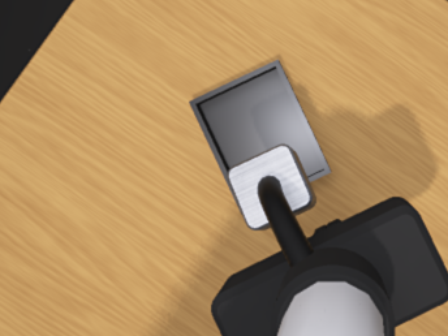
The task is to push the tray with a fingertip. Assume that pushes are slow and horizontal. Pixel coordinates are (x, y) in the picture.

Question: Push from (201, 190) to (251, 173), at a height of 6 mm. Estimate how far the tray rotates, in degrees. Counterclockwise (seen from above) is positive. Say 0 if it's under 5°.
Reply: 18
